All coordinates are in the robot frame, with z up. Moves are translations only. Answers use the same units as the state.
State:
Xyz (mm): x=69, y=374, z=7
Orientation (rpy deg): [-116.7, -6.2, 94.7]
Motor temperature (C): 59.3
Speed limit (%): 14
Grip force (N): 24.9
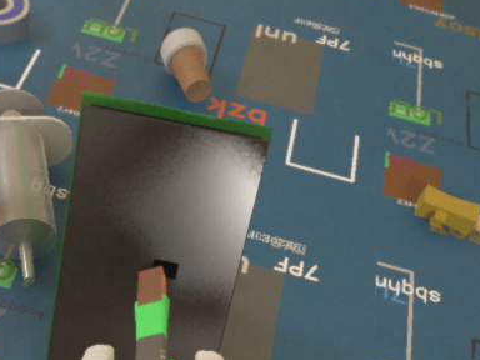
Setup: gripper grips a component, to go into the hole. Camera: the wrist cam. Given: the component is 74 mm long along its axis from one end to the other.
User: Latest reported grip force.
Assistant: 24.9 N
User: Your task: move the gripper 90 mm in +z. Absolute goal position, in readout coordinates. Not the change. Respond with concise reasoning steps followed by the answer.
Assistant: Now at x=69, y=374, z=7
Move by x=0, y=0, z=90
x: 69 + 0 = 69
y: 374 + 0 = 374
z: 7 + 90 = 97
So: x=69, y=374, z=97
